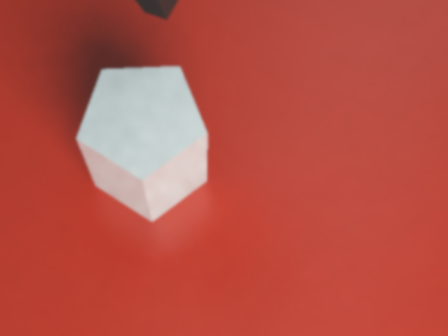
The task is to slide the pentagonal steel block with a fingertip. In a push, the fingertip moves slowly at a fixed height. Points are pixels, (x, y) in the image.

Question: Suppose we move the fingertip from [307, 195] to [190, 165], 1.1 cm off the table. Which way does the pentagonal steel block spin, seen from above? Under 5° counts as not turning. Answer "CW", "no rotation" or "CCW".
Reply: no rotation
